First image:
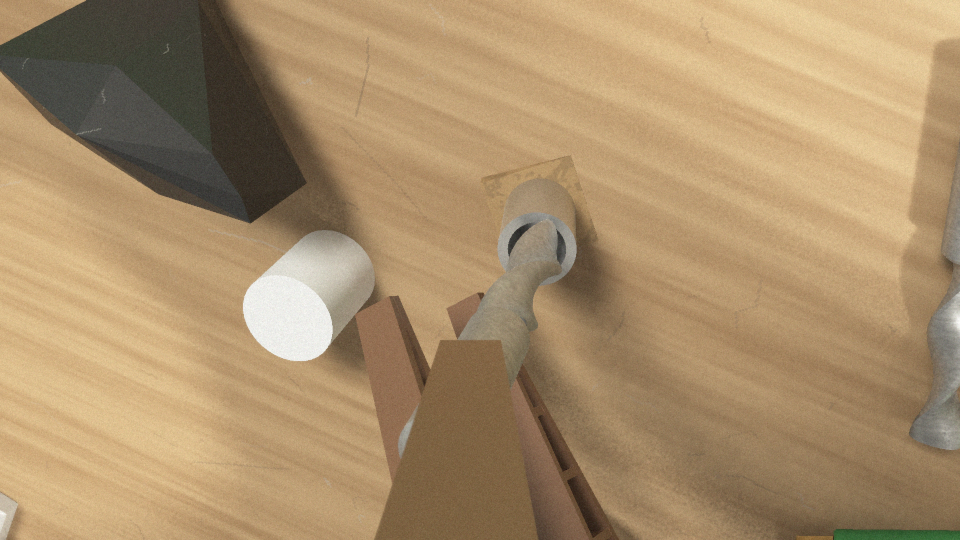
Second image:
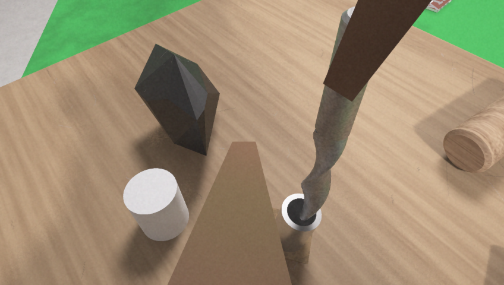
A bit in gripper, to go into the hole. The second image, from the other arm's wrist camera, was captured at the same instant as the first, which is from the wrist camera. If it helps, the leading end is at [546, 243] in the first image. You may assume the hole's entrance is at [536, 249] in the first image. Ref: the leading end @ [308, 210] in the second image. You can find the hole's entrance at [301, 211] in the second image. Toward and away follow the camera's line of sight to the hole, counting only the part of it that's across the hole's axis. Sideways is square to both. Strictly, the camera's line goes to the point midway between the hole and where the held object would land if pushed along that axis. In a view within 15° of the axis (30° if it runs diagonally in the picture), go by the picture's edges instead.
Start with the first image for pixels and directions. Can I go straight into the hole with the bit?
Not yet. Swing the bit's back end 9° right, pivoting on its leading end. Move the bit 1.8 mm left and 1.8 mm away from the camera. Then guide it straight in.
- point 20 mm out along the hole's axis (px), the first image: [533, 288]
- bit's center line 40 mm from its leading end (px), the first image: [505, 320]
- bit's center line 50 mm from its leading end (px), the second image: [335, 119]
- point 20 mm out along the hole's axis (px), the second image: [316, 187]
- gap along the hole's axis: 0.5 mm
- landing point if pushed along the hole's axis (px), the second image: [307, 211]
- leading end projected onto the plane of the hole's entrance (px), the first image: [546, 242]
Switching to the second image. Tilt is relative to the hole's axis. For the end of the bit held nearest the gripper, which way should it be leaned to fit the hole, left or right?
right
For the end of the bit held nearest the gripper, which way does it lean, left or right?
left
